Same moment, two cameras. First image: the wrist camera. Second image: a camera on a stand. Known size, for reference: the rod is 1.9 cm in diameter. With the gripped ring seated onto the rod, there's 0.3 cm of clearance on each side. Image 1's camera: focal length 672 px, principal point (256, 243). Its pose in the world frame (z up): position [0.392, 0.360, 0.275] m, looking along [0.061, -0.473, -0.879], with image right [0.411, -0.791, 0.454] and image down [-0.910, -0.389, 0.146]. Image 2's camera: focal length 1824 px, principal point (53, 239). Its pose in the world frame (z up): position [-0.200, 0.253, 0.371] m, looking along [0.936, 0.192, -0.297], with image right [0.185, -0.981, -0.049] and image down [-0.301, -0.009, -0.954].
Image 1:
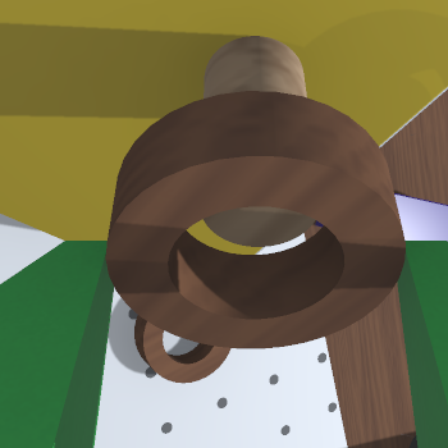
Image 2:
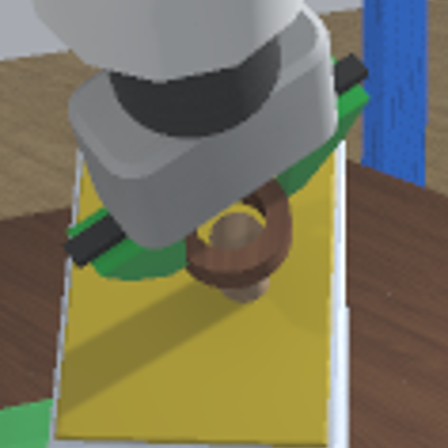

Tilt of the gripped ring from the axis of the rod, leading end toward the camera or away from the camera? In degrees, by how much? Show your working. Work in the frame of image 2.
Leading end at (232, 234)
10 mm back along its center line: (229, 221)
If it were straight, that would be at (229, 221)
The difference has a component of 0.2 px toward the camera
At about 2.56 px/mm, that's 0.2 / 2.56 = 0.1 mm
Its rear end leans asin(0.1 / 10) = 1° that way, so its leading end points away from the camera
=> Away, 1°
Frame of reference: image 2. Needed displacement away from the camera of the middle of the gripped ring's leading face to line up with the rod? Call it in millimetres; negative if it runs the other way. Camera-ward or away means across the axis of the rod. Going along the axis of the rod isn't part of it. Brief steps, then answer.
Image 2: leading end at (232, 234), rod at (236, 236)
Image 1: leading end at (254, 202), rod at (260, 207)
Let g be the gap along the axis, d the offset away from image 2's camera, and s the offset to the right in image 2
s ≈ -1.5 mm
In image 2 it looks 0.8 mm out along the axis: 0.47 g + 0.88 d = 0.8
In image 1 it looks -0.7 mm out along the axis: 0.71 g - 0.62 d + 0.34 s = -0.7
Solving: g = 0.4 mm, d = 0.7 mm
=> -0.7
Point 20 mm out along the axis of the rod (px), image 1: (265, 310)
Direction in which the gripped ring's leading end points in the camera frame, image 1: [-0.03, -0.75, 0.66]
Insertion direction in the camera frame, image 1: [-0.03, -0.75, 0.67]
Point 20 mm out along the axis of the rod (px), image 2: (232, 208)
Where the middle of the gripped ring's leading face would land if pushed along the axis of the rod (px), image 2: (232, 235)
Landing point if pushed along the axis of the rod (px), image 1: (254, 201)
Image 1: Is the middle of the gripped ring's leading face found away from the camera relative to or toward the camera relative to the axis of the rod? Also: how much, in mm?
Toward, 1.3 mm
